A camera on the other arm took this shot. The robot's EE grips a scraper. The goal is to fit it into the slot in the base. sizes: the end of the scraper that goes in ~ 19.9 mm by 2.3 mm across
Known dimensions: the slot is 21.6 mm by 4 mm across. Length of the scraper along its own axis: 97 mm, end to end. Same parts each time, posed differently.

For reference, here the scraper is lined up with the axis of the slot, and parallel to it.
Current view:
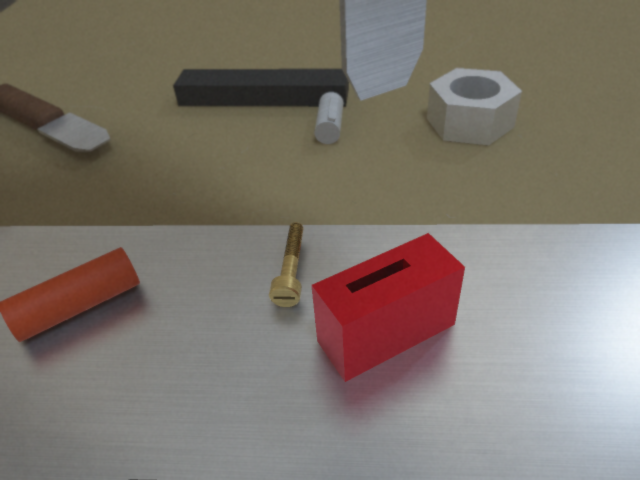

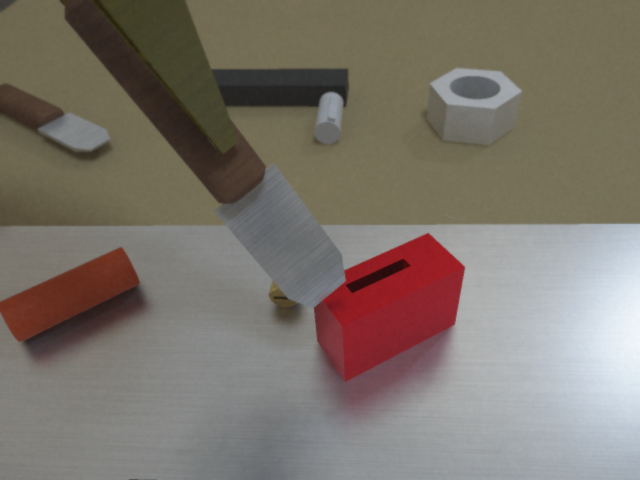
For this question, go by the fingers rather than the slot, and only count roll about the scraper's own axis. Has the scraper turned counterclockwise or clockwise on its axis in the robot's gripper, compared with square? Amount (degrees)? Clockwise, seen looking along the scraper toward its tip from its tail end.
8 deg clockwise
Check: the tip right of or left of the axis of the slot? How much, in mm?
15.2 mm left
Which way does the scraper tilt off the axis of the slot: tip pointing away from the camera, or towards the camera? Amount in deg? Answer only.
10 deg towards
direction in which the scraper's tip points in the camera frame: [0.54, 0.71, 0.45]

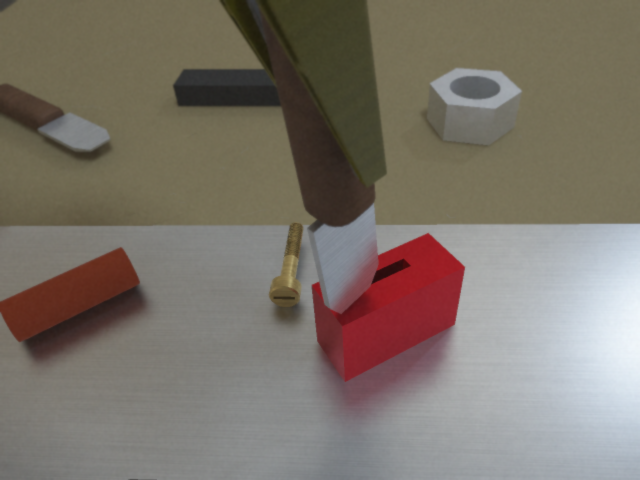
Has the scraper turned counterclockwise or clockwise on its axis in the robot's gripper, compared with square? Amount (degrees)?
15 deg counterclockwise
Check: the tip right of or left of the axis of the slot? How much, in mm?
7.3 mm left
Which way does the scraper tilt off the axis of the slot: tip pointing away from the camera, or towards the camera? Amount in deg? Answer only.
8 deg away
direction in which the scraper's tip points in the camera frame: [0.13, 0.62, 0.77]

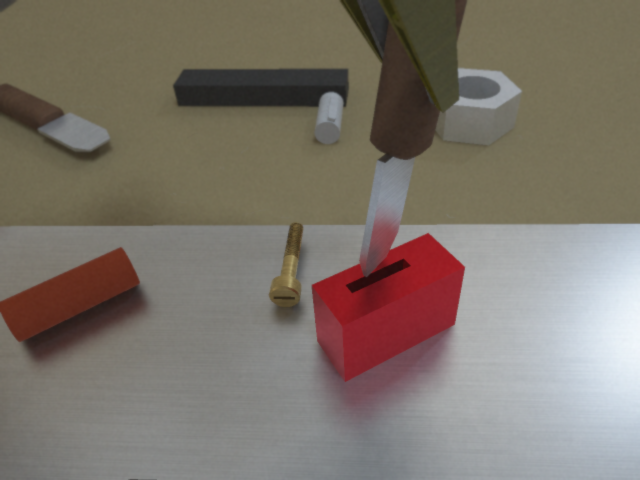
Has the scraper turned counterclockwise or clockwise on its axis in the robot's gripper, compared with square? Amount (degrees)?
25 deg counterclockwise
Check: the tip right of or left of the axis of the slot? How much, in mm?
1.0 mm left
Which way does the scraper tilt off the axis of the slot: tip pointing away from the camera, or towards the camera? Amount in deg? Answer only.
5 deg towards
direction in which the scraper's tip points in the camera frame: [-0.09, 0.78, 0.62]

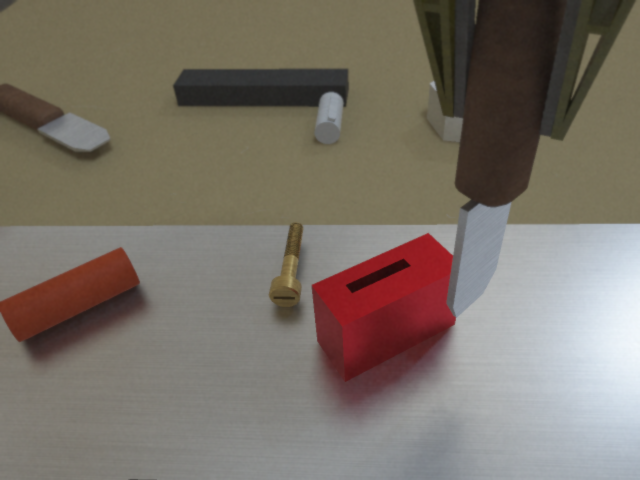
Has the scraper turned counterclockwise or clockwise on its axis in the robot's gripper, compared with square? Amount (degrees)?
19 deg clockwise
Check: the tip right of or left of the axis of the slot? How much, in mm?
27.0 mm right
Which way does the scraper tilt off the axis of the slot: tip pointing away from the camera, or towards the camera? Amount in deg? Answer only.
0 deg
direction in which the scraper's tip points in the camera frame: [0.06, 0.73, 0.68]

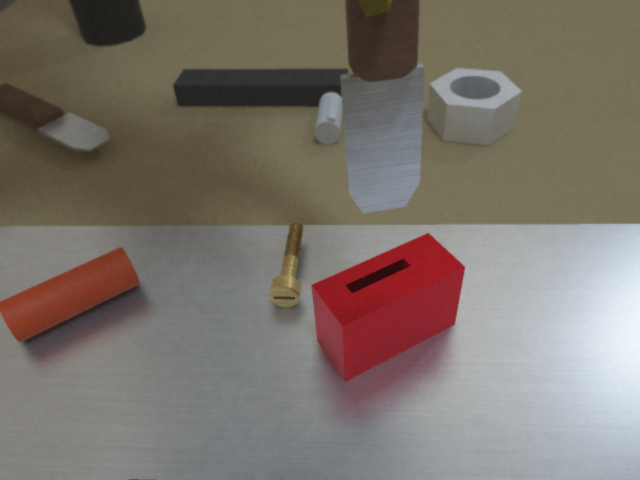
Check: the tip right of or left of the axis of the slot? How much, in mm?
1.1 mm right
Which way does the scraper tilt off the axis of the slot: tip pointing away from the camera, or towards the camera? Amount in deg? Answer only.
2 deg towards
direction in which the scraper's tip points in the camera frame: [0.08, 0.76, 0.65]

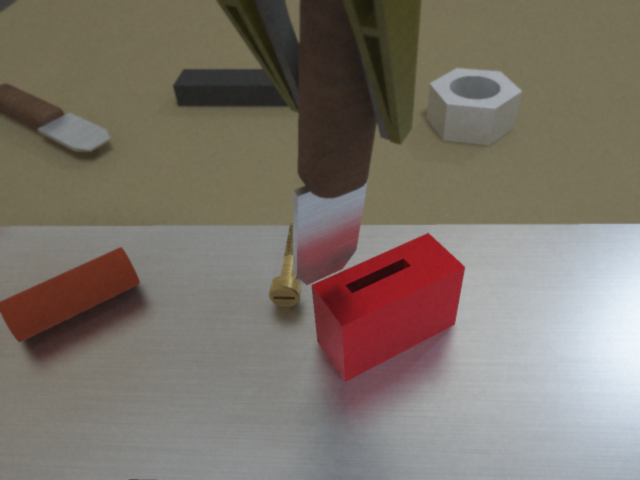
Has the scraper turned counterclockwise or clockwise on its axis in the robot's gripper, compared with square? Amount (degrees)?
25 deg clockwise
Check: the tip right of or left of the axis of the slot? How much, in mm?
16.6 mm left
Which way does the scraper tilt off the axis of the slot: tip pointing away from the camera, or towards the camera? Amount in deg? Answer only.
9 deg away
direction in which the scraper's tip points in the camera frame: [-0.04, 0.61, 0.79]

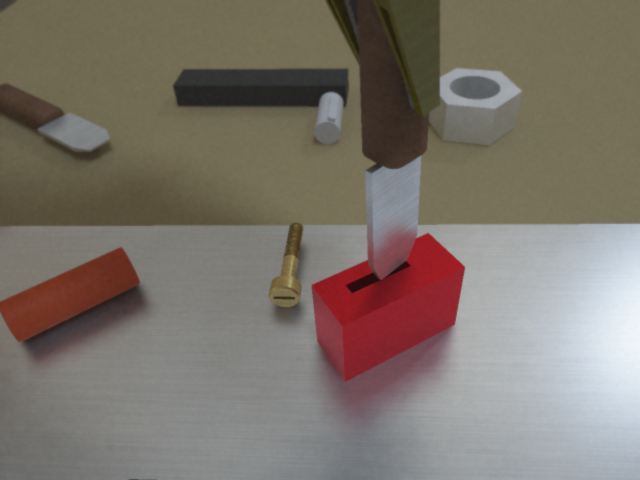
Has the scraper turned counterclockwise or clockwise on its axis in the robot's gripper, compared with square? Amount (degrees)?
15 deg counterclockwise
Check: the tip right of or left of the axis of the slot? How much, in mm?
4.4 mm right
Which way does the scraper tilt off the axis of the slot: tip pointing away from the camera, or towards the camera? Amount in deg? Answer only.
2 deg towards
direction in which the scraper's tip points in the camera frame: [0.08, 0.75, 0.65]
